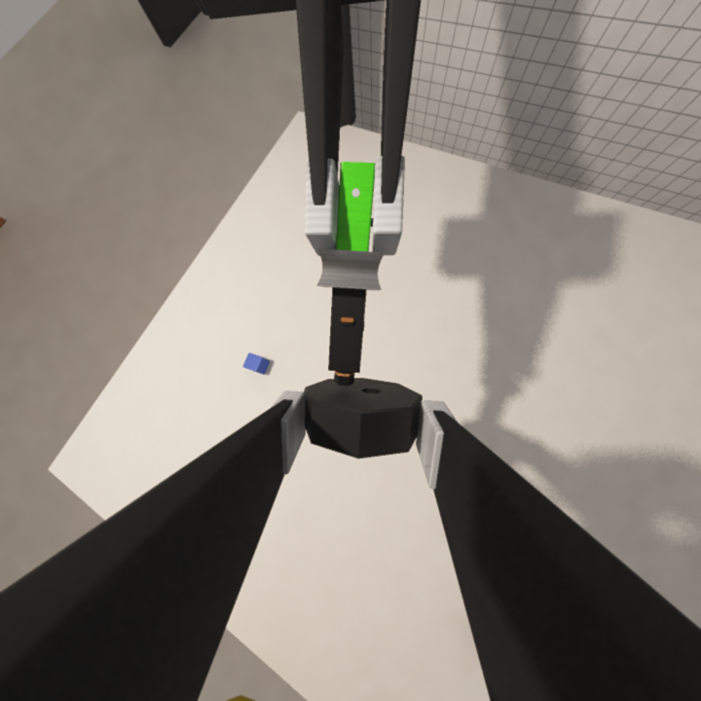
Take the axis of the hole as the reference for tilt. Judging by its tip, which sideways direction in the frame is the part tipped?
Left
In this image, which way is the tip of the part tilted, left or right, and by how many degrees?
Left, 2 degrees
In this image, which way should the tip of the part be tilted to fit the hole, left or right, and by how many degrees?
Right, 2 degrees
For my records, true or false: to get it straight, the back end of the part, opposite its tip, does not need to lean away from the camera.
False
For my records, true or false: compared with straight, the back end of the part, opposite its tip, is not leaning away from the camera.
True
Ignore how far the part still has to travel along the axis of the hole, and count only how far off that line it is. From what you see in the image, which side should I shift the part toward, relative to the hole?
The right
